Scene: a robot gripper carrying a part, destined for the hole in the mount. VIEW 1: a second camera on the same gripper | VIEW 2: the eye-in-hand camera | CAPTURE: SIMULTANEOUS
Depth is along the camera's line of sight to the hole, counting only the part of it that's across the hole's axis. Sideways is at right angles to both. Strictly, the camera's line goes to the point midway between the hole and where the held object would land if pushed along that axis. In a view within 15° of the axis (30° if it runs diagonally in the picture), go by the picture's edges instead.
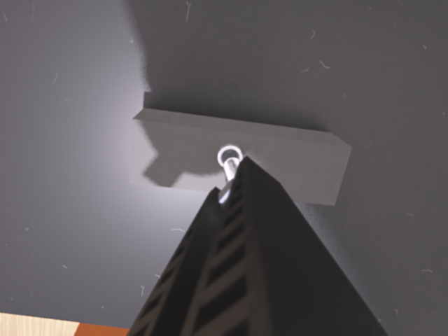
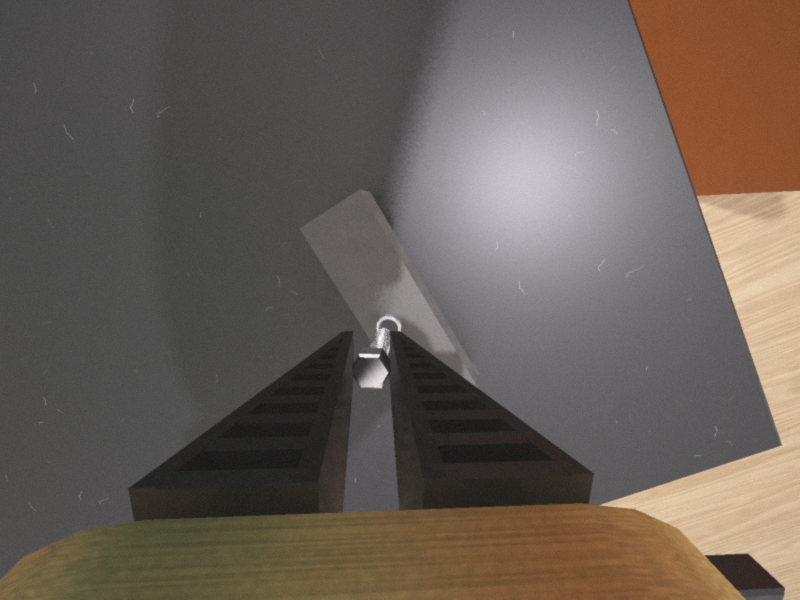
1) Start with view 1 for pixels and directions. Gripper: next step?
It's lined up and straight, so slide it straight in.
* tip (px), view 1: (232, 165)
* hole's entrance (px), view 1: (230, 157)
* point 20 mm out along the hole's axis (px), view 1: (233, 173)
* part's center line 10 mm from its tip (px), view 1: (234, 174)
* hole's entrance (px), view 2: (388, 328)
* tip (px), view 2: (384, 336)
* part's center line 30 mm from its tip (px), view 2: (373, 364)
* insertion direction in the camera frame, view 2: [0.09, -0.23, 0.97]
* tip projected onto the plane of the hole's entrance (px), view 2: (387, 328)
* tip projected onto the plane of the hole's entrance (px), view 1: (230, 157)
